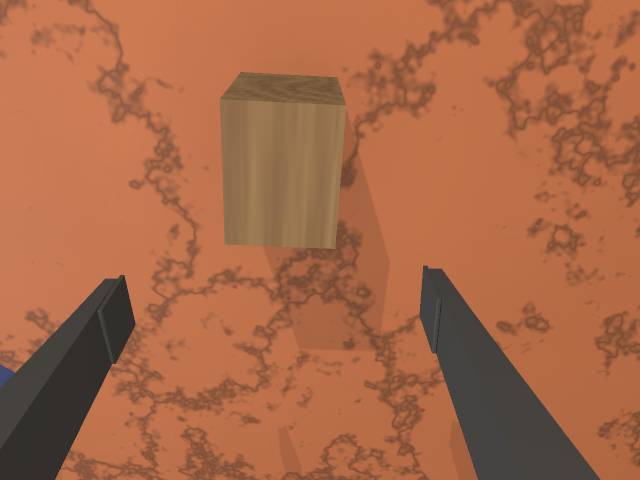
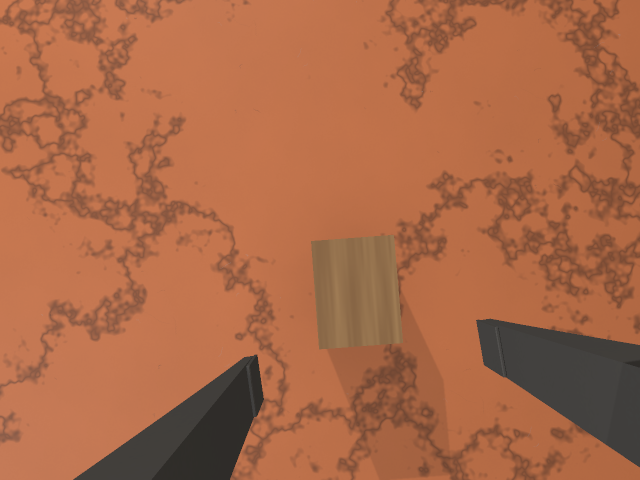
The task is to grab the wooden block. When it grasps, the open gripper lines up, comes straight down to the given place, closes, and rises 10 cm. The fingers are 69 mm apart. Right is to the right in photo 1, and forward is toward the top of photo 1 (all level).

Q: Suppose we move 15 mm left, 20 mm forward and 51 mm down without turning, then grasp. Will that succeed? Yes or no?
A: Yes

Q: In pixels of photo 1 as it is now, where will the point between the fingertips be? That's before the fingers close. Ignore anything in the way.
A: [235, 150]

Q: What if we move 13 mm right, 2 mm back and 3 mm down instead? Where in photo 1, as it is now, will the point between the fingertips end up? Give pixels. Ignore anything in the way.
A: [331, 294]

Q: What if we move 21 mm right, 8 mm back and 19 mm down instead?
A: [356, 280]
